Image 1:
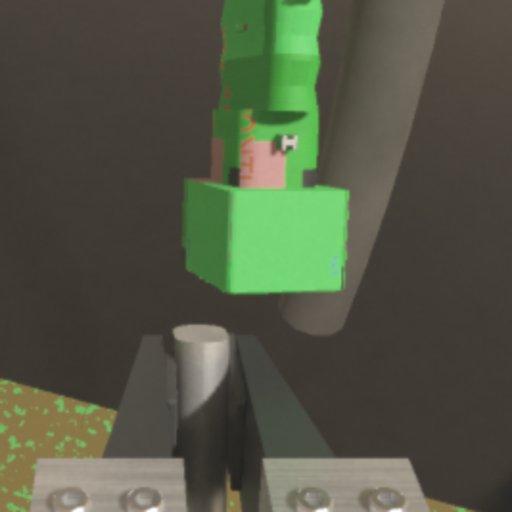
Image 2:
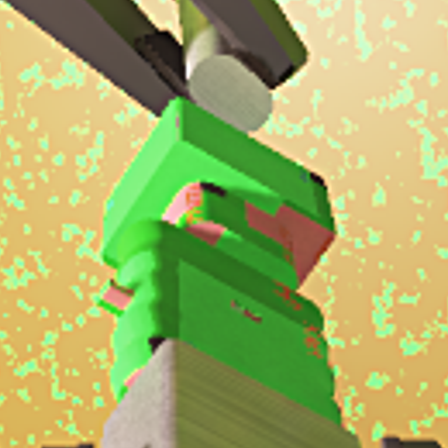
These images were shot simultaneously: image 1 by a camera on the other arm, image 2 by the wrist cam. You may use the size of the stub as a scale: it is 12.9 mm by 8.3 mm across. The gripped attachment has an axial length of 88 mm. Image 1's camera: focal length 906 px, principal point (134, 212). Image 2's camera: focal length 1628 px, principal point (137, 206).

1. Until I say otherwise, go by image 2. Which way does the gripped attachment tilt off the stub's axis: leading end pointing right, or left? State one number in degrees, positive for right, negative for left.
+2
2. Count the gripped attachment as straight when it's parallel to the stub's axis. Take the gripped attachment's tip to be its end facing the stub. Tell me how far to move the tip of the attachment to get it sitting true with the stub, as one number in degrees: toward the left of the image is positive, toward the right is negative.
2°
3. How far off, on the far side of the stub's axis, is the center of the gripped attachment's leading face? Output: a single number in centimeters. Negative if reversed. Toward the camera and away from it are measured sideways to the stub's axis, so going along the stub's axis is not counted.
+1.1
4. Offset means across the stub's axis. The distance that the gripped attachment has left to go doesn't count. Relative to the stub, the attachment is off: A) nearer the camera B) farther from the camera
B
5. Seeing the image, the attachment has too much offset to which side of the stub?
The left
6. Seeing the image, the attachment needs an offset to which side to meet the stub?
The right
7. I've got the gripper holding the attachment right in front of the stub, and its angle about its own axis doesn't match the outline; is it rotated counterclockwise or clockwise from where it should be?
It's rotated 14° counterclockwise from where it should be.
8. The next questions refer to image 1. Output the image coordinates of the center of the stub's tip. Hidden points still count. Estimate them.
(200, 333)
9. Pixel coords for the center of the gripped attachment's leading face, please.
(258, 278)
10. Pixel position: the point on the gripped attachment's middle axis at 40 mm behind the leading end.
(267, 28)
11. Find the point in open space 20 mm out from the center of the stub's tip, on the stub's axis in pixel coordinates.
(201, 206)
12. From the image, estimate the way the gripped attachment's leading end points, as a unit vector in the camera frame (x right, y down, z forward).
[-0.02, 0.99, 0.11]
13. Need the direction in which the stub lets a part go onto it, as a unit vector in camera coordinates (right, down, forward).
[0.00, 1.00, 0.08]
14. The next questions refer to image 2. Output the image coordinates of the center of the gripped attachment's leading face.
(214, 194)
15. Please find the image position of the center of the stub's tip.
(231, 94)
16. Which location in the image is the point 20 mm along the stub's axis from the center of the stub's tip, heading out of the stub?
(242, 152)
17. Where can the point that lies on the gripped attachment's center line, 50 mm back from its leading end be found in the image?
(228, 387)
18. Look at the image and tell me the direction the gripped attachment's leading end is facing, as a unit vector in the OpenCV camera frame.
[0.01, -0.42, 0.91]
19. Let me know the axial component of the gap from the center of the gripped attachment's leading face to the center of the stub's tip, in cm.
0.8 cm
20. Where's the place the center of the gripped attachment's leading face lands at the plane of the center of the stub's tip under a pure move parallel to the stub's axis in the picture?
(211, 171)
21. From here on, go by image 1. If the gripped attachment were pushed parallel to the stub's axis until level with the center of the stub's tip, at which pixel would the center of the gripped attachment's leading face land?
(257, 325)
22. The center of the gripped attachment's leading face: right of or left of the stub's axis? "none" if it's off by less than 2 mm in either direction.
Right
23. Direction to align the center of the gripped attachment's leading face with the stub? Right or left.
Left
